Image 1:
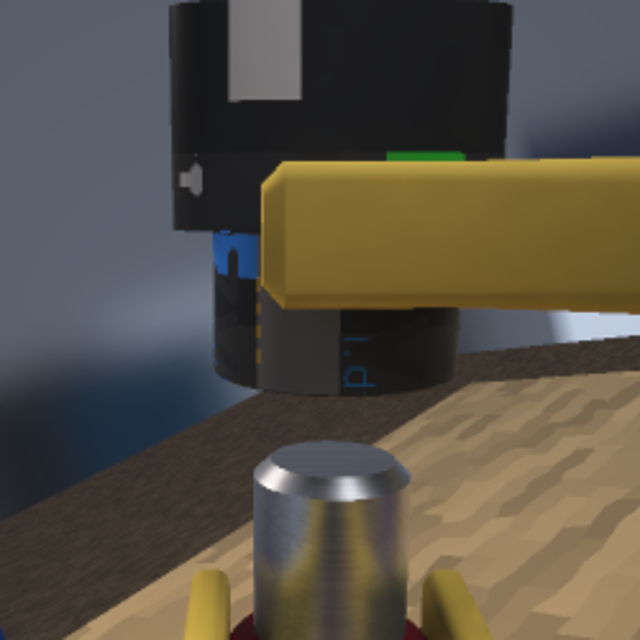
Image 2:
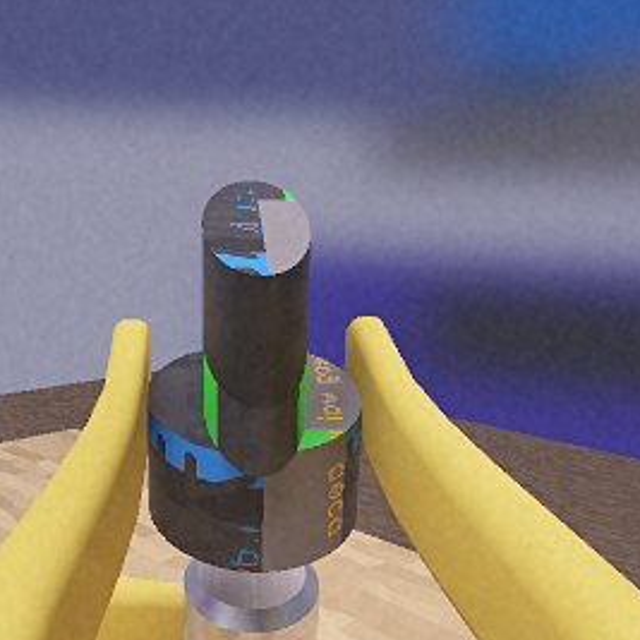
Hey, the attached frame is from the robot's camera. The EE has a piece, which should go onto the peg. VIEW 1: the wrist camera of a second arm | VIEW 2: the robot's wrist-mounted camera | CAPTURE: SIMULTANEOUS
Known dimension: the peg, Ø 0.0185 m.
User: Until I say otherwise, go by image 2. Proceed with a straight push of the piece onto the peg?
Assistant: Yes. It's lined up and straight, so slide it straight on.
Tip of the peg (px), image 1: [332, 458]
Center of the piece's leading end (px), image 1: [334, 370]
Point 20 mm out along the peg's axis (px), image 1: [335, 288]
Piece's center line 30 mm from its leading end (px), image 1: [339, 97]
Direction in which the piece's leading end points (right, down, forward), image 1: [0.00, 0.98, 0.22]
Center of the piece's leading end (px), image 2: [251, 501]
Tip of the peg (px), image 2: [251, 569]
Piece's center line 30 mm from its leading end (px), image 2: [254, 290]
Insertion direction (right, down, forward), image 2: [0.01, 0.97, 0.24]
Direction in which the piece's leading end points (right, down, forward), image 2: [0.01, 0.97, 0.24]
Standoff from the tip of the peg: 10.5 mm
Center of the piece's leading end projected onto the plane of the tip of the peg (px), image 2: [251, 569]
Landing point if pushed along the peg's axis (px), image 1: [332, 458]
